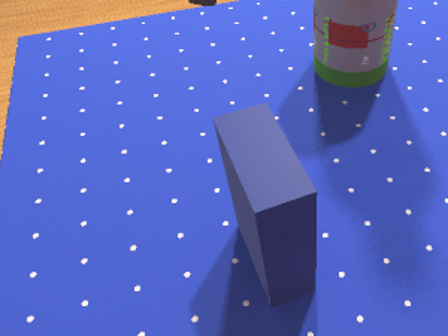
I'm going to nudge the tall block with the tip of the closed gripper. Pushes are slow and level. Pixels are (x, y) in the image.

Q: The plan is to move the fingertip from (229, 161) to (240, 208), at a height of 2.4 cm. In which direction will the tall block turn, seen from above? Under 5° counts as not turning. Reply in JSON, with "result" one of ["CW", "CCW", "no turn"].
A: {"result": "CCW"}
